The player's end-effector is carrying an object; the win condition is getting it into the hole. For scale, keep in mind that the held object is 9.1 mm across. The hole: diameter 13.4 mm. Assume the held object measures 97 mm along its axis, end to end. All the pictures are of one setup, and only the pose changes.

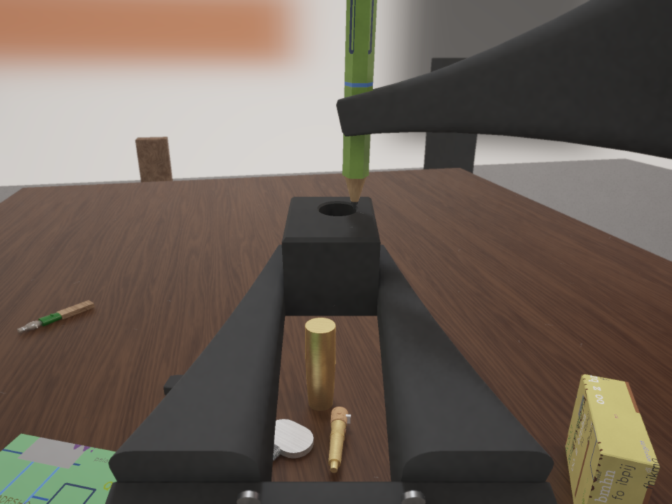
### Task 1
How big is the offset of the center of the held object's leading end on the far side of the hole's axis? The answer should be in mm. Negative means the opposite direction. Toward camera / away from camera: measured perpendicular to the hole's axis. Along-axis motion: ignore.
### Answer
-2
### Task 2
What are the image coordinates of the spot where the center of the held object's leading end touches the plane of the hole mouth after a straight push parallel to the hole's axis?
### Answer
(354, 211)
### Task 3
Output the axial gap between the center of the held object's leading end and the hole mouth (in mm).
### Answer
1 mm

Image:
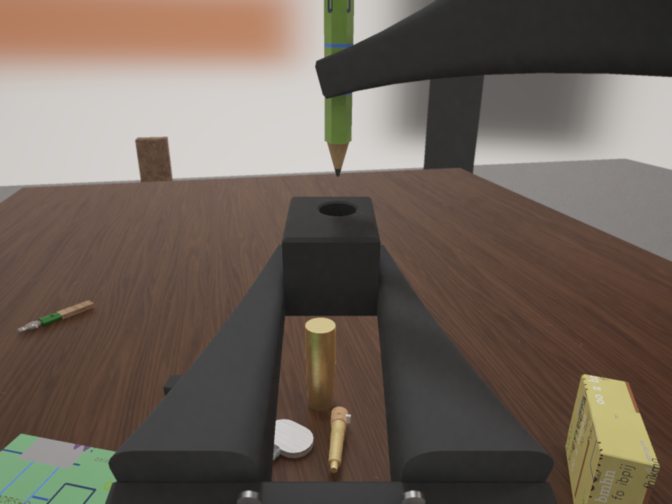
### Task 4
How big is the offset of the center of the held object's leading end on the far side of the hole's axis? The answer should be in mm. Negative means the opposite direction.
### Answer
0
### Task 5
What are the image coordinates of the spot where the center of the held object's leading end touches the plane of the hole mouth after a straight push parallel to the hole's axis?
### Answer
(337, 208)
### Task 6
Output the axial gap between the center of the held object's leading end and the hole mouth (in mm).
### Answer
12 mm

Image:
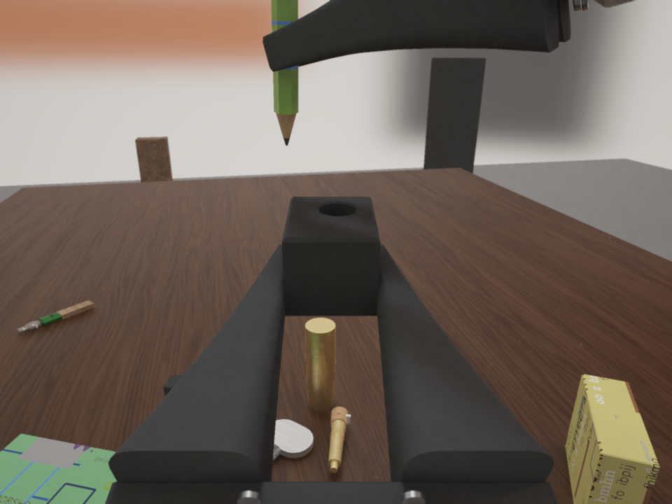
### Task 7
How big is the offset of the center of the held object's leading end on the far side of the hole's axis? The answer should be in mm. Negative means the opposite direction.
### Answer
+21
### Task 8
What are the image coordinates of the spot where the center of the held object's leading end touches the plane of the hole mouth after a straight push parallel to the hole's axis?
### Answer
(288, 189)
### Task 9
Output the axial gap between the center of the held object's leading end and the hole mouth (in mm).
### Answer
18 mm

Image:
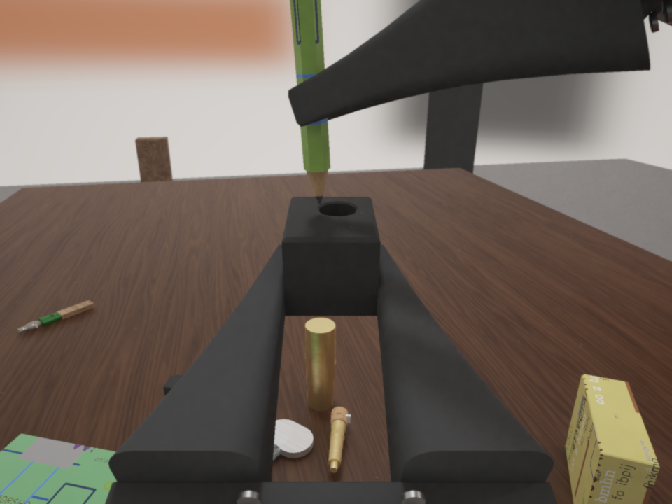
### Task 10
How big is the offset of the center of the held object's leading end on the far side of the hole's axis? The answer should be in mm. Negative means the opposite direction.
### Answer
-4
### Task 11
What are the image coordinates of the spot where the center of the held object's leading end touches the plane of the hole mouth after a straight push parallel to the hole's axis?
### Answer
(319, 213)
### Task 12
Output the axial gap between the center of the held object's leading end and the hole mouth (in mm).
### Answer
4 mm

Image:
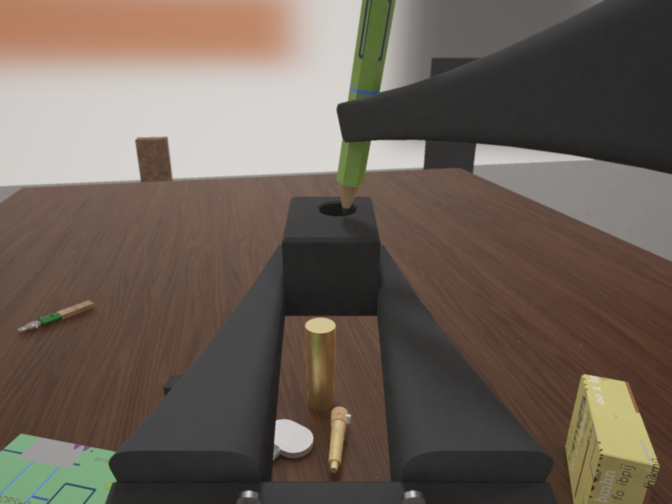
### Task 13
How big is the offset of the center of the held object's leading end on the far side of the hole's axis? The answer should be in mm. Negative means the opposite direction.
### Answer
-8
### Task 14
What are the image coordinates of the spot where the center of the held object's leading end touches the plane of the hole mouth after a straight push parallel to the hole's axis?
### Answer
(344, 217)
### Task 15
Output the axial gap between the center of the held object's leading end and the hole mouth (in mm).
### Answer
1 mm

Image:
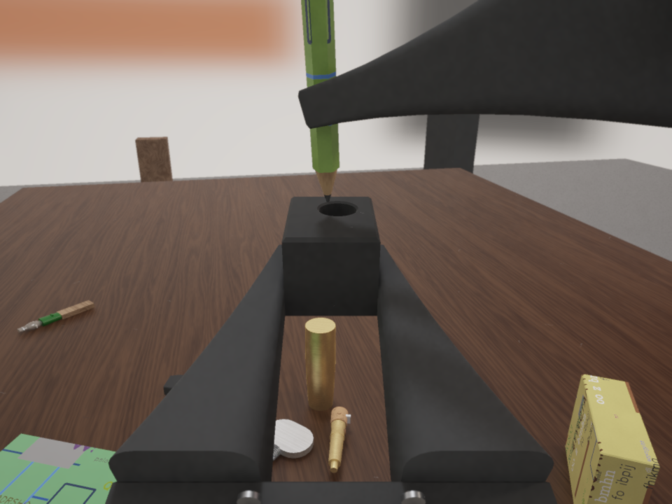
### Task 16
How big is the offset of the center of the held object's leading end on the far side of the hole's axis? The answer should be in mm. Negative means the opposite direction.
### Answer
-5
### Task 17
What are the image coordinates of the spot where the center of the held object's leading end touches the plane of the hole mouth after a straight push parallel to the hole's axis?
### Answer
(328, 214)
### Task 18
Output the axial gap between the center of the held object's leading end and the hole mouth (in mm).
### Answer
5 mm

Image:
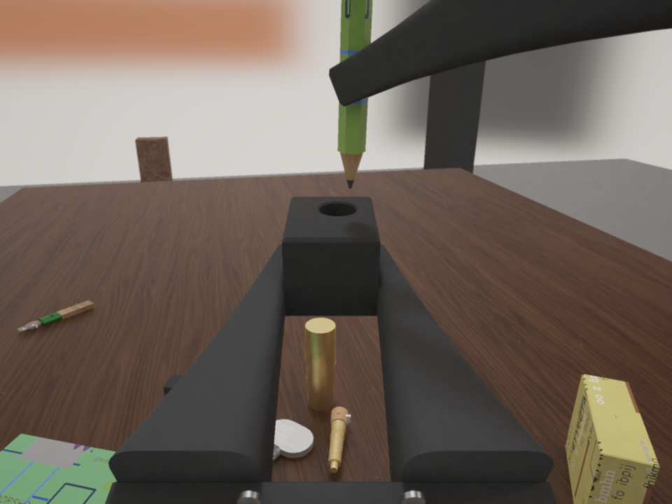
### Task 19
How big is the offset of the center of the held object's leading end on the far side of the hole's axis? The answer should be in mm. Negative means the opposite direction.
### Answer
-8
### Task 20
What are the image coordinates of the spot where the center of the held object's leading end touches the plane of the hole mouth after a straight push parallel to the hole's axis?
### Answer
(349, 217)
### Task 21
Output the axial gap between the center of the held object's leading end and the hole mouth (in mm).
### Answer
10 mm

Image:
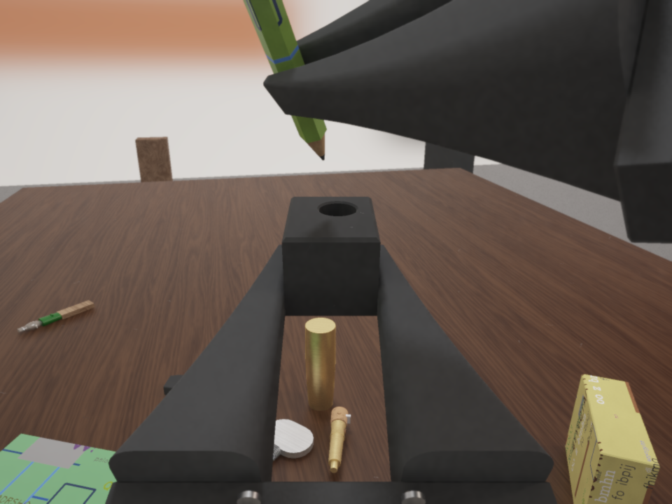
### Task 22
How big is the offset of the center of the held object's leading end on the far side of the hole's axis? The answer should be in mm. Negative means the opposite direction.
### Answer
-3
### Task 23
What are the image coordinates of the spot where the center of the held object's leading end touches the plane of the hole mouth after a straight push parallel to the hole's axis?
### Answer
(323, 211)
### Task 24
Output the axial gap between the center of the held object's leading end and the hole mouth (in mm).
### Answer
19 mm
